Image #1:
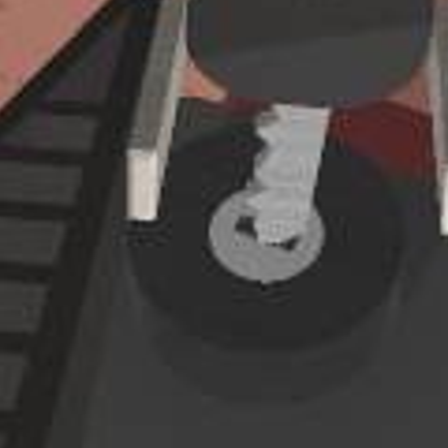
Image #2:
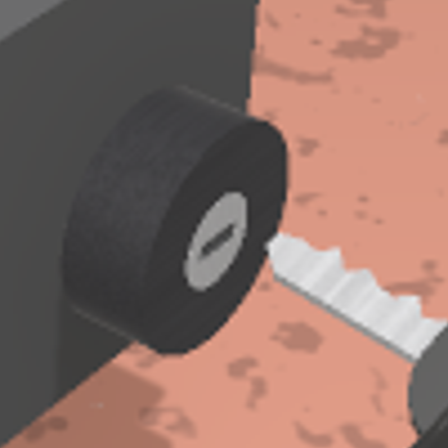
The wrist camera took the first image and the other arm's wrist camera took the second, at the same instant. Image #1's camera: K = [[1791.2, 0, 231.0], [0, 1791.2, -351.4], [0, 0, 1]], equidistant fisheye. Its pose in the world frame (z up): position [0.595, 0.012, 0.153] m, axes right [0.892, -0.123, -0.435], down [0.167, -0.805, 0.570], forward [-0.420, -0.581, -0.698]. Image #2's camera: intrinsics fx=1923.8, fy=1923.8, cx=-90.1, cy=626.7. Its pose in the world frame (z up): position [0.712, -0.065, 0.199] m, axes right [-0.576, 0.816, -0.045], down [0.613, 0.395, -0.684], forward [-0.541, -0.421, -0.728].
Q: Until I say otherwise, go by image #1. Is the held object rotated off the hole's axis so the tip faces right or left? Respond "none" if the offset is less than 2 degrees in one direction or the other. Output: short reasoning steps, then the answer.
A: Tip at (270, 235)
30 mm back along its center line: (302, 58)
If it were straight, that would be at (270, 66)
The difference has a component of 31.5 px right
At about 10.55 px/mm, that's 31.5 / 10.55 = 3.0 mm
Its rear end leans asin(3.0 / 30) = 6° that way, so its tip points left
So: Left

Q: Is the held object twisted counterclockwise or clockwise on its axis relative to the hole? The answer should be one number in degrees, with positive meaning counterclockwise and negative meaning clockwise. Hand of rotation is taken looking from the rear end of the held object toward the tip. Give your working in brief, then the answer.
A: Across its tip, its midline runs from (260, 234) to (279, 236)
Matched to the hole, that would run from (261, 231) to (278, 238)
So it's rolled about 22° counterclockwise
So: 22

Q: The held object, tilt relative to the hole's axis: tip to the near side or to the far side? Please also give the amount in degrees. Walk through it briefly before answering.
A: Tip at (270, 235)
30 mm back along its center line: (302, 58)
If it were straight, that would be at (270, 66)
The difference has a component of 9.4 px to the far side
At about 8.25 px/mm, that's 9.4 / 8.25 = 1.1 mm
Its rear end leans asin(1.1 / 30) = 2° that way, so its tip points to the near side
So: 2 degrees to the near side

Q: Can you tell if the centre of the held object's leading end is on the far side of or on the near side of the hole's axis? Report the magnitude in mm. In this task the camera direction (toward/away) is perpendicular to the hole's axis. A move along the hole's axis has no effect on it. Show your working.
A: Image #1: tip at (270, 235), hole at (266, 233)
Image #2: tip at (273, 244), hole at (217, 241)
Let g be the gap along the axis, d the offset away from image #1's camera, and s the offset to the right in image #1
s ≈ 0.4 mm
In image #1 it looks -0.2 mm out along the axis: 0.54 g + 0.84 d = -0.2
In image #2 it looks 6.3 mm out along the axis: 0.9 g + 0.4 d - 0.19 s = 6.3
Solving: g = 10.1 mm, d = -6.7 mm
So: 6.7 mm to the near side

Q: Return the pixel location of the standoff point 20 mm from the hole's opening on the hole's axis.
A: (266, 132)

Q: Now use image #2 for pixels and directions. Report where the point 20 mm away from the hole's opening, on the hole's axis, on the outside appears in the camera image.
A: (350, 301)

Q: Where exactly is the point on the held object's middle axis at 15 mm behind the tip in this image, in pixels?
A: (371, 302)

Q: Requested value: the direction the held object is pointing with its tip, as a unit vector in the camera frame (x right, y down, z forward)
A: [-0.69, -0.56, 0.46]

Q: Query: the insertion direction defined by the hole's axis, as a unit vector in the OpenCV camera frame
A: [-0.74, -0.47, 0.48]

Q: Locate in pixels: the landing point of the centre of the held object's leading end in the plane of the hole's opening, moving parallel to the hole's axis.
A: (205, 213)

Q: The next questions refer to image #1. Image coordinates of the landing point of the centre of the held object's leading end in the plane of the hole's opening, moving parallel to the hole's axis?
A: (269, 282)

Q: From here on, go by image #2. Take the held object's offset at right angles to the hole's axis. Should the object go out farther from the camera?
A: Yes
